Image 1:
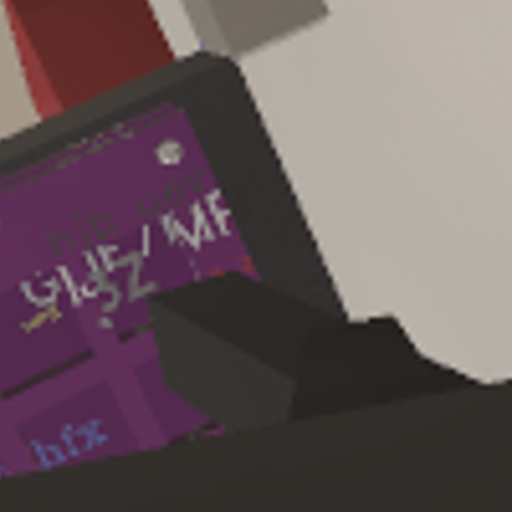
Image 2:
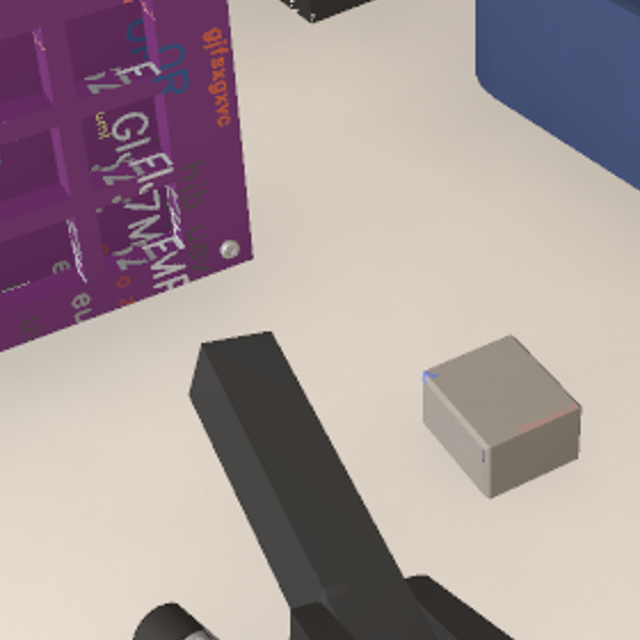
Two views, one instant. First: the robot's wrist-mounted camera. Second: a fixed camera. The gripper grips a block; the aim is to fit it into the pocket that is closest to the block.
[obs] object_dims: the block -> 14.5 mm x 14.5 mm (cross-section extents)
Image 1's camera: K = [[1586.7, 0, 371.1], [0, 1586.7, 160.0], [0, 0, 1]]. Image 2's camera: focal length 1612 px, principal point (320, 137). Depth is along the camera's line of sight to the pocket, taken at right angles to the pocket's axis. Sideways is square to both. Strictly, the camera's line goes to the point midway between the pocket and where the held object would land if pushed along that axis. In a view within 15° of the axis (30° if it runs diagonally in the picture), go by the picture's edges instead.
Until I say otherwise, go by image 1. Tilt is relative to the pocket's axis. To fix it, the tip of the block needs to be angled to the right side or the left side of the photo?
It needs to be angled to the right side.

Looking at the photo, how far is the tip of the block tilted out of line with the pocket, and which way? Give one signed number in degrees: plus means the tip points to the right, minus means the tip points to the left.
-11°

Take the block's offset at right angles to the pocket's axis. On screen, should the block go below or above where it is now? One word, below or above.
below

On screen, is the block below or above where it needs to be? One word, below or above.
above

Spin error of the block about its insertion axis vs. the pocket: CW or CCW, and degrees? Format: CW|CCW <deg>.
CW 12

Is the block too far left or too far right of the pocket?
right
